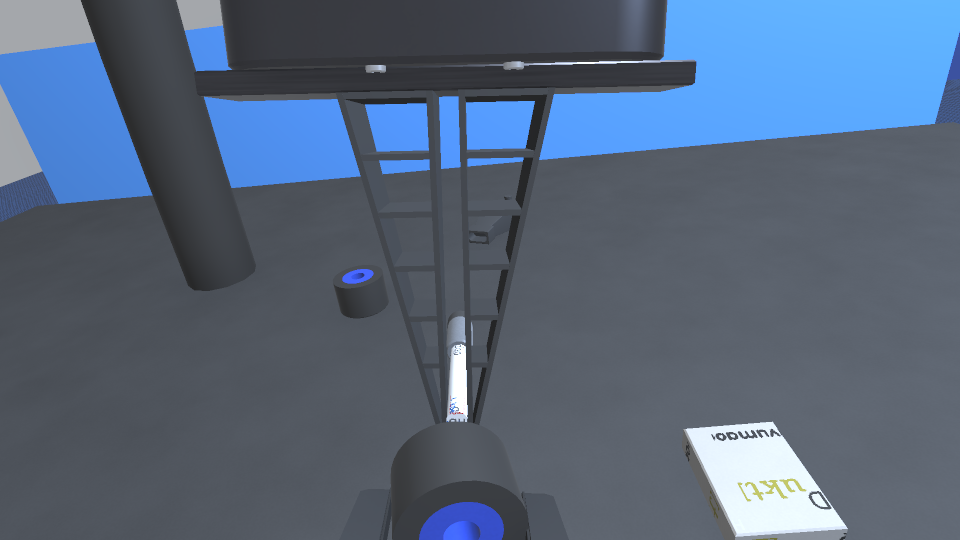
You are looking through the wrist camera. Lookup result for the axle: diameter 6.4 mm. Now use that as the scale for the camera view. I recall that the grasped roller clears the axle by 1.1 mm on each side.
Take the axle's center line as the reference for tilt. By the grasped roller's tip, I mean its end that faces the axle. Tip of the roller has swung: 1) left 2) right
1
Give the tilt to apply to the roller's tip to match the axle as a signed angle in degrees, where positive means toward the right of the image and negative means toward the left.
+8.9°
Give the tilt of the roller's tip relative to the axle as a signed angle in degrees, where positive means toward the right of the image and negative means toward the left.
-8.9°
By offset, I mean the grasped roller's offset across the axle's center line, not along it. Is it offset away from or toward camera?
Toward
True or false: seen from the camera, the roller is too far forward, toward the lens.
True
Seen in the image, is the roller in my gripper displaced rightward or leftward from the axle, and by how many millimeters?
Leftward, 1.3 mm
